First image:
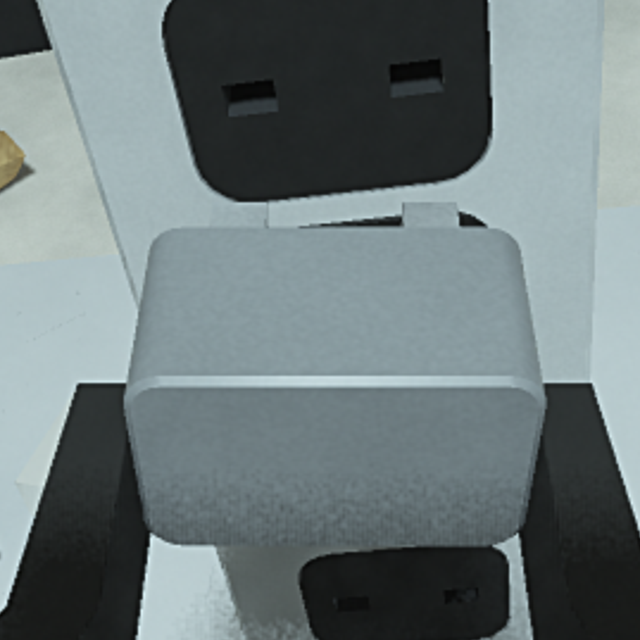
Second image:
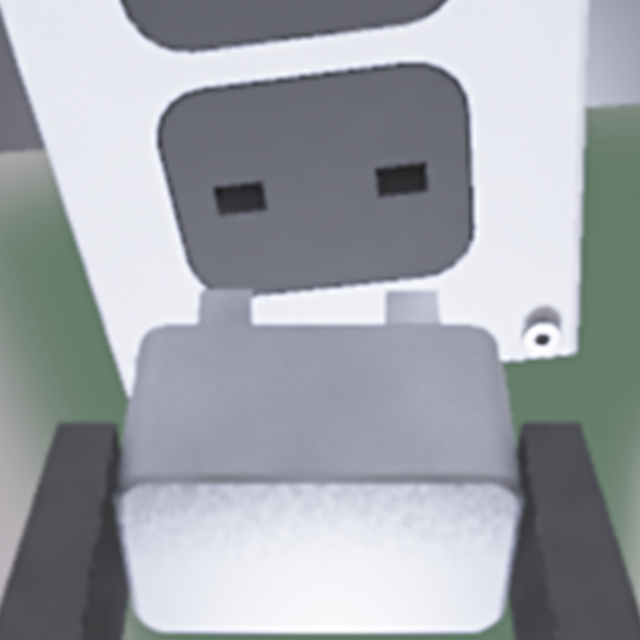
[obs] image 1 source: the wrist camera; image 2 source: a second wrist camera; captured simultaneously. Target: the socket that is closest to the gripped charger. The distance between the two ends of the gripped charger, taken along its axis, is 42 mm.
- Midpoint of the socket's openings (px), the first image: [332, 88]
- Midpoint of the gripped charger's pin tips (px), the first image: [334, 213]
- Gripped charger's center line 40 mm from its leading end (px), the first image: [334, 460]
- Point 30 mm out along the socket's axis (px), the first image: [332, 223]
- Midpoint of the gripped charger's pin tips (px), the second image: [318, 300]
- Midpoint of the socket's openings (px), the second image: [320, 189]
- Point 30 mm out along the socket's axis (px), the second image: [320, 329]
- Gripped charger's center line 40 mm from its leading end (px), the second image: [318, 551]
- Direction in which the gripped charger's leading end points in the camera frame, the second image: [0.00, -0.75, 0.66]
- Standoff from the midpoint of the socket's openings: 26 mm
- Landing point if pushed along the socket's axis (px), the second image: [318, 181]
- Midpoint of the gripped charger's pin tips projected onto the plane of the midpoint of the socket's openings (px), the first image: [334, 97]
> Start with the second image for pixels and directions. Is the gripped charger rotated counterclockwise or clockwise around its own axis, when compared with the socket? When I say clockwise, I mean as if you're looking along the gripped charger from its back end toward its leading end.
Clockwise
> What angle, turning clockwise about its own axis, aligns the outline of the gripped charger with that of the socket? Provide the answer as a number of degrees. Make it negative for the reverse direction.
-8
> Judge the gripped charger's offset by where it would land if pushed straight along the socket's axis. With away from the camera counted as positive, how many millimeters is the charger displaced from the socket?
-1 mm
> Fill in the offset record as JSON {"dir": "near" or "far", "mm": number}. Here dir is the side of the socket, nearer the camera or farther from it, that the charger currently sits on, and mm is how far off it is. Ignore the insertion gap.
{"dir": "near", "mm": 1}
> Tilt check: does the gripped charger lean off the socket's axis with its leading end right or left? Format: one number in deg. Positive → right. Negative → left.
0
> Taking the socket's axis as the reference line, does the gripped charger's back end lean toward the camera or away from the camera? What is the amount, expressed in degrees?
0 degrees
